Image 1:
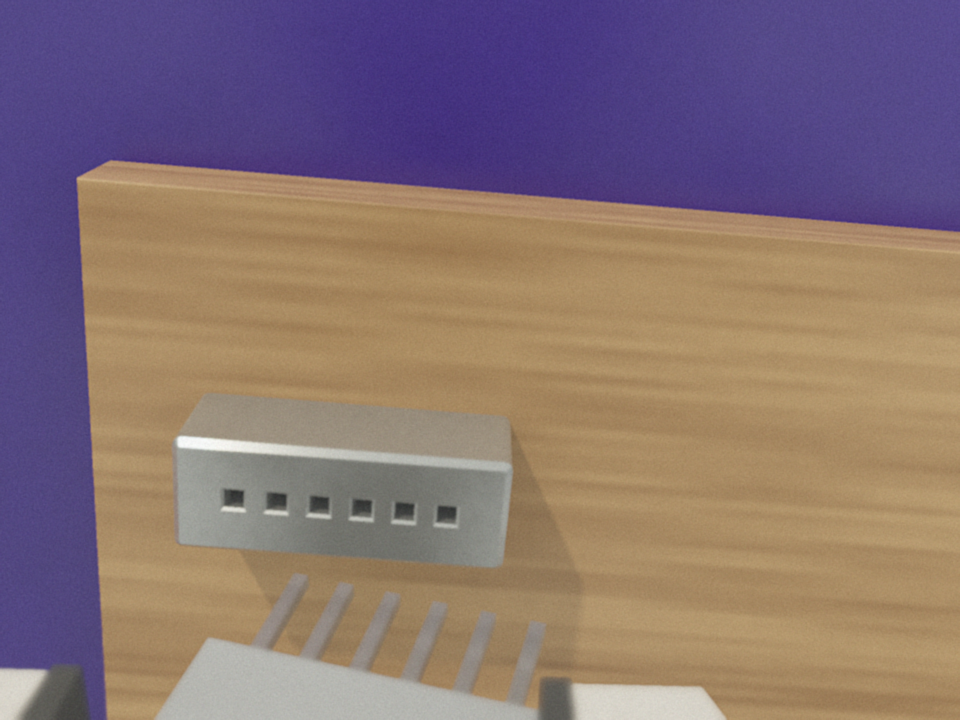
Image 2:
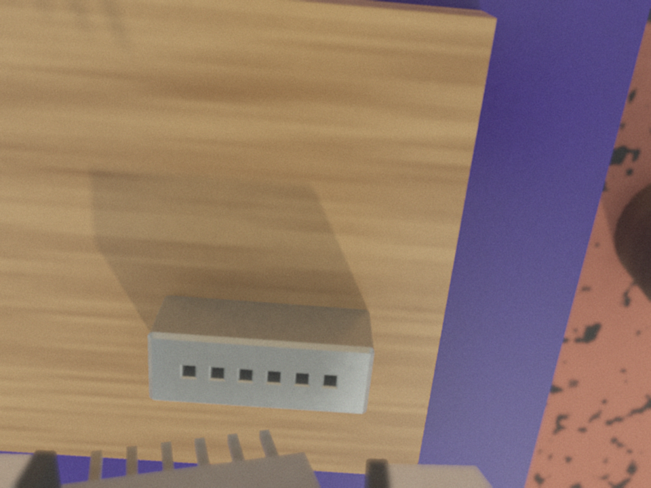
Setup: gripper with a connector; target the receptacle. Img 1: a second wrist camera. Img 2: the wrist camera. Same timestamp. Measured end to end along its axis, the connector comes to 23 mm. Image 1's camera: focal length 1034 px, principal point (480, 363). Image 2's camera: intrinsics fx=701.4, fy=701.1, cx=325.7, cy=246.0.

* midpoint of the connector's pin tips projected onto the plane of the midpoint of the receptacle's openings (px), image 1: (426, 512)
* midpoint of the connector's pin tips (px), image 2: (183, 444)
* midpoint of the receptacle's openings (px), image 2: (259, 376)

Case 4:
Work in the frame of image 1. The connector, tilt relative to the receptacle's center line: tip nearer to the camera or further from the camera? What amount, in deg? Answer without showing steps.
nearer, 14°

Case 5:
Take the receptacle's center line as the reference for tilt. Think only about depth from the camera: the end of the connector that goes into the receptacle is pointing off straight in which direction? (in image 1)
Toward the camera
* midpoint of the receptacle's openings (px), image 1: (340, 508)

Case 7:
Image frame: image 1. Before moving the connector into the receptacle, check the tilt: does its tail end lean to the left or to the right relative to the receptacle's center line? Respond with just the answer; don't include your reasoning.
left
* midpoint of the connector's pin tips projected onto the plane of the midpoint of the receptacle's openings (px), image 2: (202, 374)
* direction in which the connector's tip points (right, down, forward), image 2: [-0.26, -0.23, 0.94]
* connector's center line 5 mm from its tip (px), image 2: (187, 479)

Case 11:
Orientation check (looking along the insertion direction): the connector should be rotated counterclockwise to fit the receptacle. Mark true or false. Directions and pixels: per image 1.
False

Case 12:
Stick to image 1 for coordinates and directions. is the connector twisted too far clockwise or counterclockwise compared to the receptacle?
counterclockwise
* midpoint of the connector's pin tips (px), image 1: (416, 603)
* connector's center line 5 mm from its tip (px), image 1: (383, 677)

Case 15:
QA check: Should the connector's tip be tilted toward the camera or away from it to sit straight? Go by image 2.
The tip should be tilted 14° toward the camera.

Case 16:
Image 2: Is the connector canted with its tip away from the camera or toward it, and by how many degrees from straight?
Tip away from the camera, 14°
